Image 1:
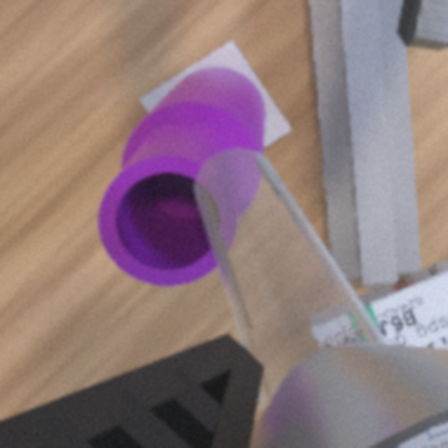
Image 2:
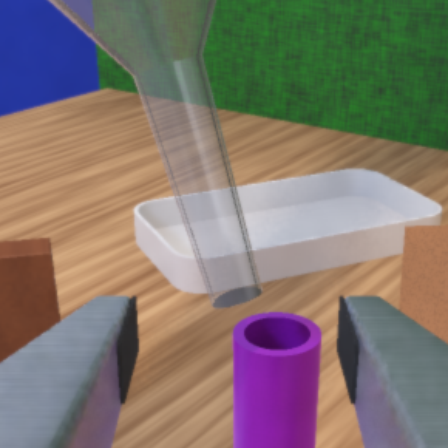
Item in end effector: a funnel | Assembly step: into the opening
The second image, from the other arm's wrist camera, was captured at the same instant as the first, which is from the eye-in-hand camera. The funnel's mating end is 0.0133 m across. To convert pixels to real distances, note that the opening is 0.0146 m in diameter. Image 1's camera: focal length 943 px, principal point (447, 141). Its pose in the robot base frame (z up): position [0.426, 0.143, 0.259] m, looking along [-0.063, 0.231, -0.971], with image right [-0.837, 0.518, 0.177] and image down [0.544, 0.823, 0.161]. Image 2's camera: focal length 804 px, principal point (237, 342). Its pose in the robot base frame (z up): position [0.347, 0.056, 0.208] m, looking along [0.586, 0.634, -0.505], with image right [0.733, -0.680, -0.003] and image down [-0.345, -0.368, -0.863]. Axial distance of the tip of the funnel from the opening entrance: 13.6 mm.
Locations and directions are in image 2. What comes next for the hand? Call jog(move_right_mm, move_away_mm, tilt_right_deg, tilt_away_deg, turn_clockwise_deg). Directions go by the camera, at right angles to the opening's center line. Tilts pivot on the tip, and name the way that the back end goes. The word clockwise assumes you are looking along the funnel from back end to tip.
jog(8.4, 10.0, 16, -12, 0)
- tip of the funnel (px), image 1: (235, 184)
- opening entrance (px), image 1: (168, 221)
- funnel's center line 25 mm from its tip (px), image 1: (282, 283)
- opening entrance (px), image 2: (277, 333)
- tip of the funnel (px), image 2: (237, 298)
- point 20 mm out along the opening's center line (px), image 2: (279, 248)
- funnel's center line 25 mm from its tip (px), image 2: (200, 176)
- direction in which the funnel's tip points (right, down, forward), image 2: [0.28, 0.91, 0.29]
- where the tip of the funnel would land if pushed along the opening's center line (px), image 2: (237, 356)
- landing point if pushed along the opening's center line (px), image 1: (239, 165)
